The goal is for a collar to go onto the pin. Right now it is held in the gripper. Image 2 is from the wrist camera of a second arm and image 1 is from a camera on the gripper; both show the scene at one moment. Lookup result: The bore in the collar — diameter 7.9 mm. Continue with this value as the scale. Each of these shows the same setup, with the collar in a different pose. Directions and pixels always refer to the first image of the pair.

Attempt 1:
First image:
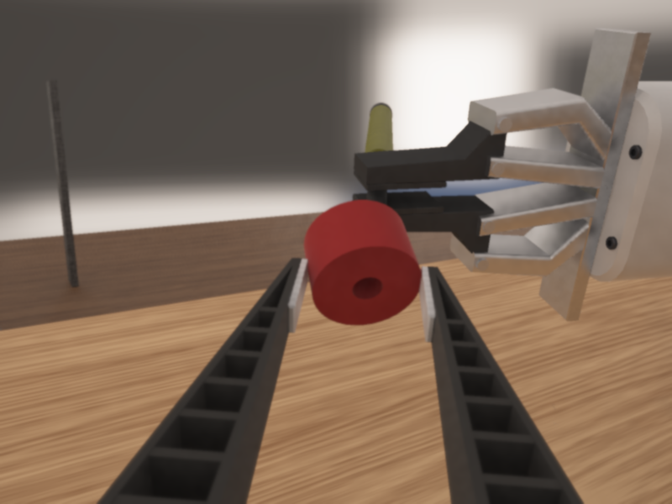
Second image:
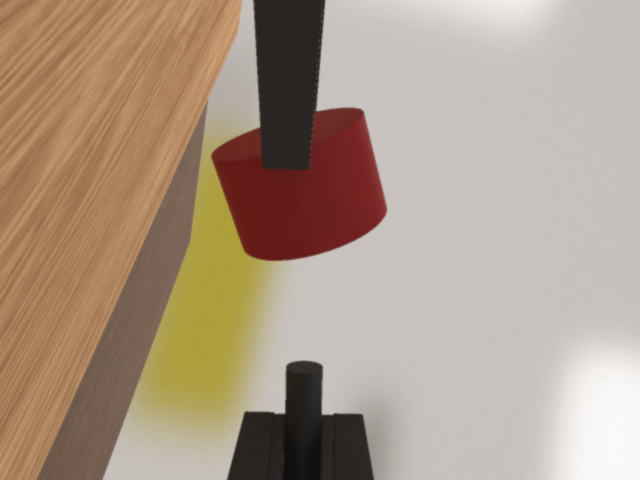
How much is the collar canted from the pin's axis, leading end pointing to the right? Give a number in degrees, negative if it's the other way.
-14
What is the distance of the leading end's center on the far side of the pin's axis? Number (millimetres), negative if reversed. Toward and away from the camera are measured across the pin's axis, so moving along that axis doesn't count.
-1
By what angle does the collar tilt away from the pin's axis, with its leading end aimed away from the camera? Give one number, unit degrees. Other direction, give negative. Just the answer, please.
-17
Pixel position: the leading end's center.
[354, 240]

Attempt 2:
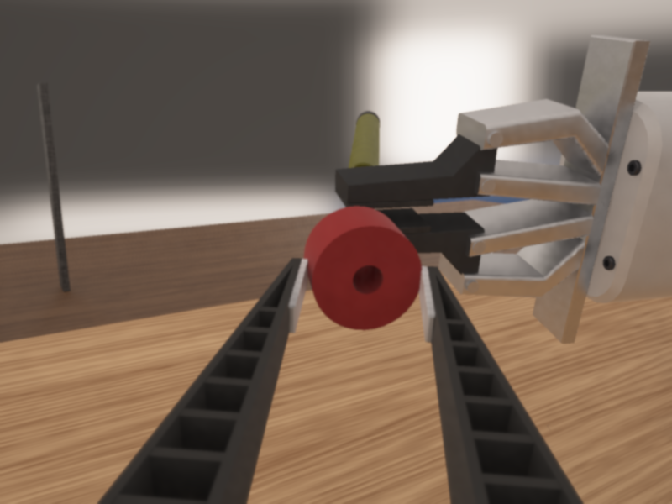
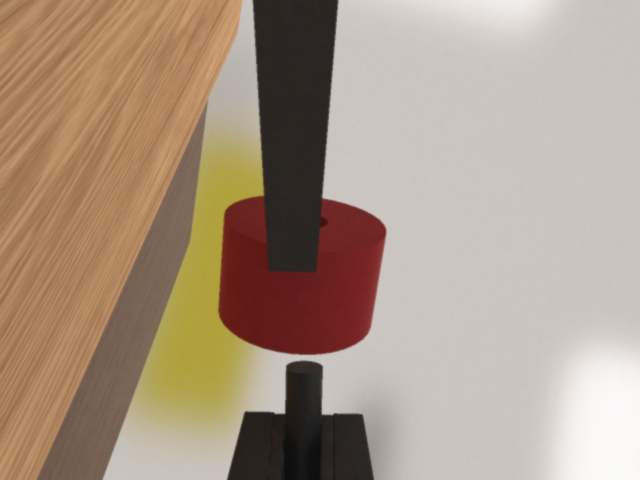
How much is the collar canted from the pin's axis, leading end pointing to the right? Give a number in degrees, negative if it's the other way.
-13
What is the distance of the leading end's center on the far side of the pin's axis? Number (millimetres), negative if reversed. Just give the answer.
2
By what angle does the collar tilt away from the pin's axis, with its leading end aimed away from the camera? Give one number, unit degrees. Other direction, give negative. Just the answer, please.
6
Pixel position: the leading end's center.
[353, 254]

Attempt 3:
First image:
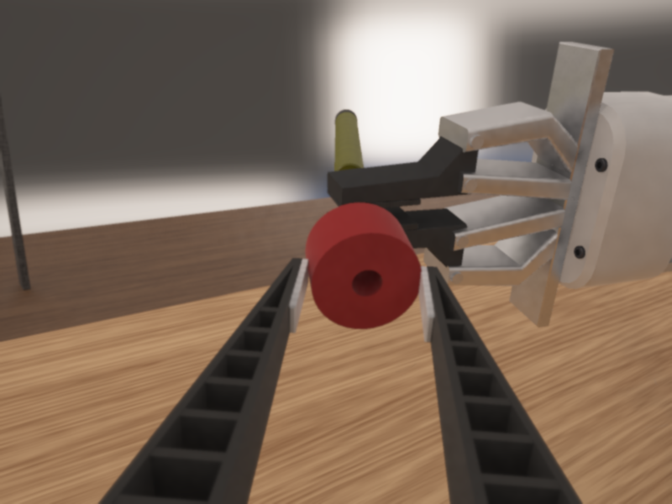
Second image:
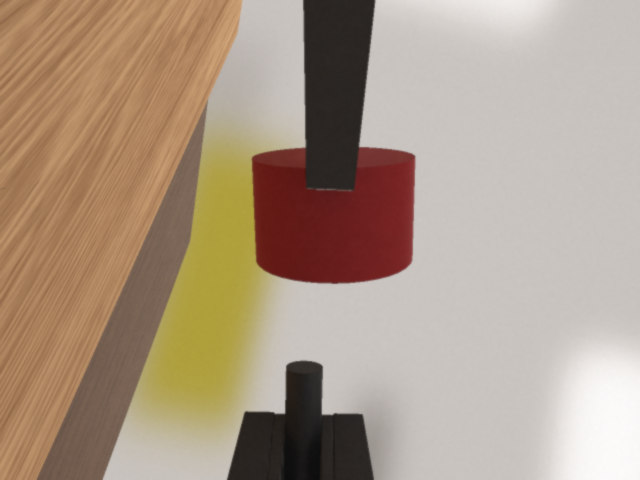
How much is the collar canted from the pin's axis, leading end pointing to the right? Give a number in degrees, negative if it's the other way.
-7
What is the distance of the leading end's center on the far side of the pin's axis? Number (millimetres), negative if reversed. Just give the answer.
-5
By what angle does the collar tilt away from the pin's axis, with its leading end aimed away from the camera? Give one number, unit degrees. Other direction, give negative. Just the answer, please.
-3
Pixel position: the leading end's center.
[355, 248]

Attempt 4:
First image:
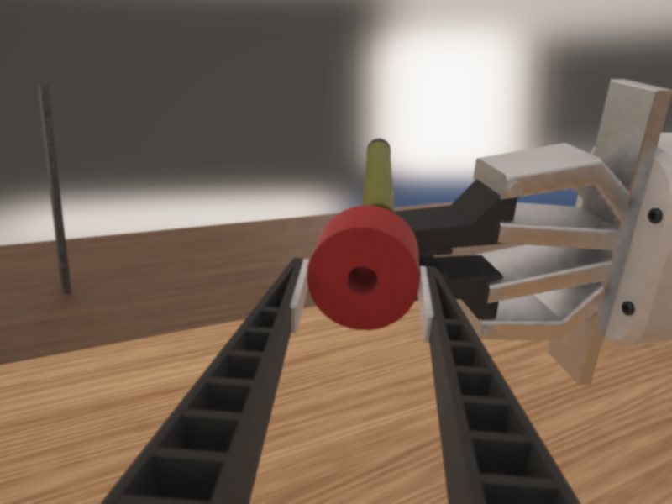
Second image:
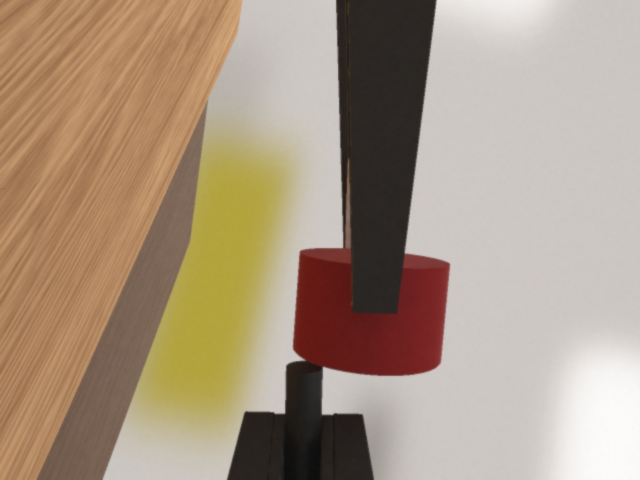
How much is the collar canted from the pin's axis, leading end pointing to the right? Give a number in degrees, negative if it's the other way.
3
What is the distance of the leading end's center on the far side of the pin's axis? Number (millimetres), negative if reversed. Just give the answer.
-12
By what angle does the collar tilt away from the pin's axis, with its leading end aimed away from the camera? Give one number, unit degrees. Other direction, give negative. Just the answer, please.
3
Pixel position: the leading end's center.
[367, 253]

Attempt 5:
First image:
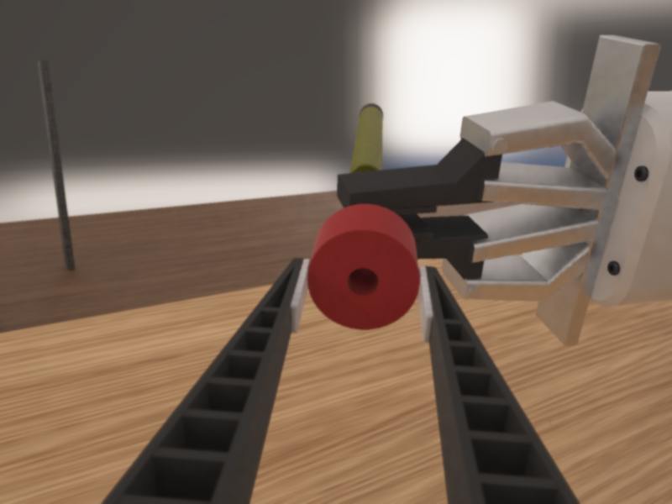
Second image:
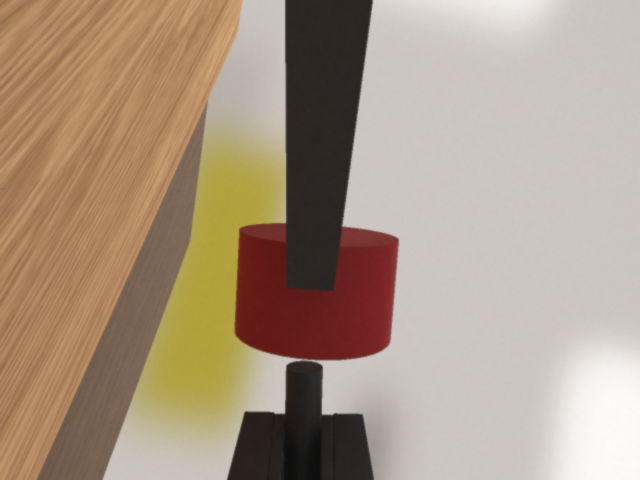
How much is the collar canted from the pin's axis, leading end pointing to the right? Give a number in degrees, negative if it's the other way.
0
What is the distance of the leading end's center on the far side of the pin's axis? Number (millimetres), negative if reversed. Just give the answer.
-1
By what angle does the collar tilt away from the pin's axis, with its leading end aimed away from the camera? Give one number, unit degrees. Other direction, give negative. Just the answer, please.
2
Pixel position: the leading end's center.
[365, 251]

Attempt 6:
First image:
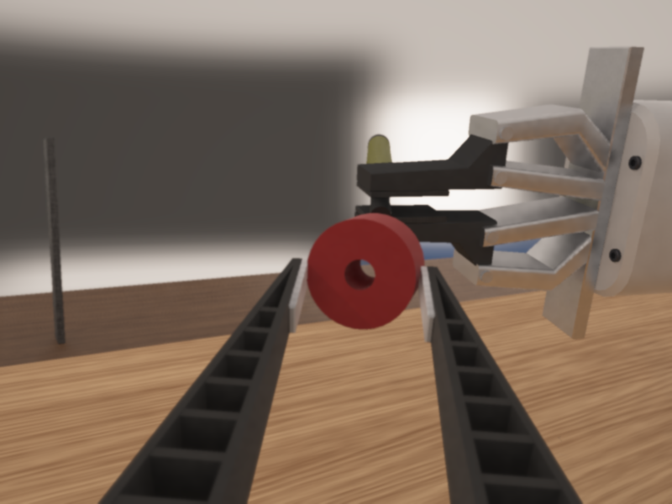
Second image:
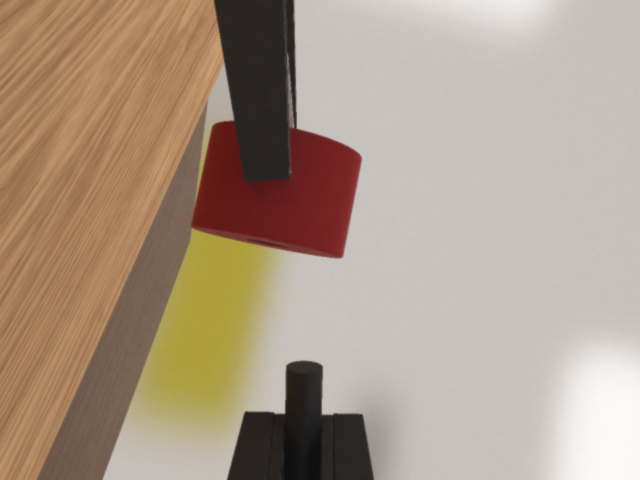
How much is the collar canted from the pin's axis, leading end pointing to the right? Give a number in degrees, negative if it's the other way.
11
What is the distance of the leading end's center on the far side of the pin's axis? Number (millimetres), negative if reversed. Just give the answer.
7
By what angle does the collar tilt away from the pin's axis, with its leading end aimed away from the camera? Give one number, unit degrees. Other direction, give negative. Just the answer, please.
11
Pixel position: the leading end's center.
[374, 263]
